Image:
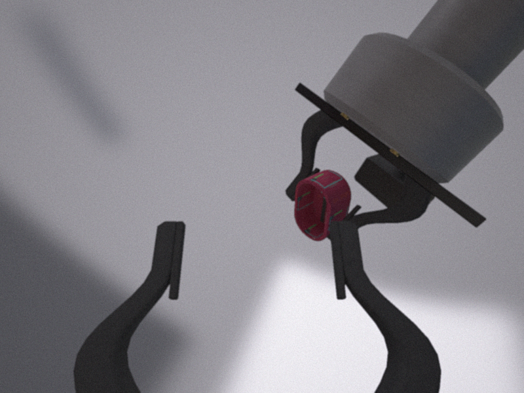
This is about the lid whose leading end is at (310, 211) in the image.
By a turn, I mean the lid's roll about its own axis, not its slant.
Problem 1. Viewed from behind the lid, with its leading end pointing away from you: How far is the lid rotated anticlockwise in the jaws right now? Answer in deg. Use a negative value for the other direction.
-17
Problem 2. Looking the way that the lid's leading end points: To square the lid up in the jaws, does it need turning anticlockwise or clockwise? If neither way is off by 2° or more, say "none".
anticlockwise
